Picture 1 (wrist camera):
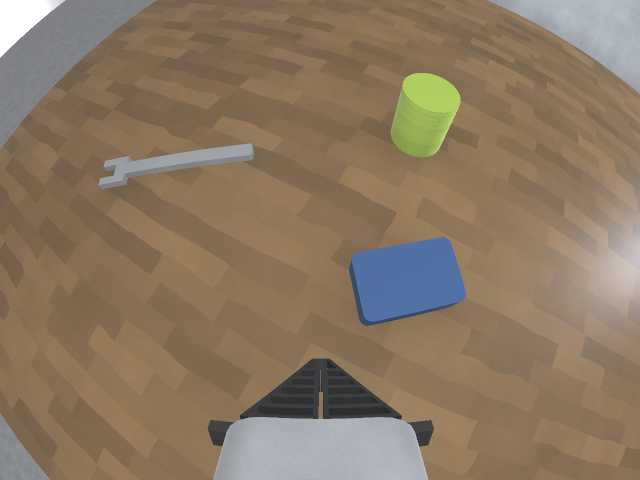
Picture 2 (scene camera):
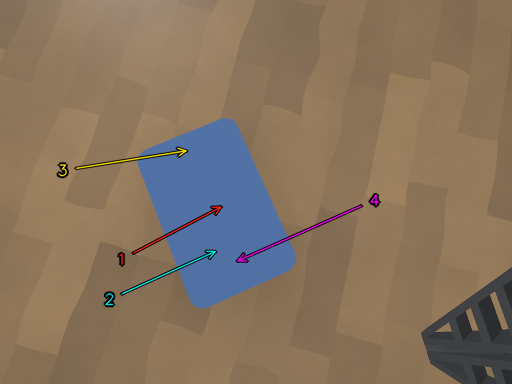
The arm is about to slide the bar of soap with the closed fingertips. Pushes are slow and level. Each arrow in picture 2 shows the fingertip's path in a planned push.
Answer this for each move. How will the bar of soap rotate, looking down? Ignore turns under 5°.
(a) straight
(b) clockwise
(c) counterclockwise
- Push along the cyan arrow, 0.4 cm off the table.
c
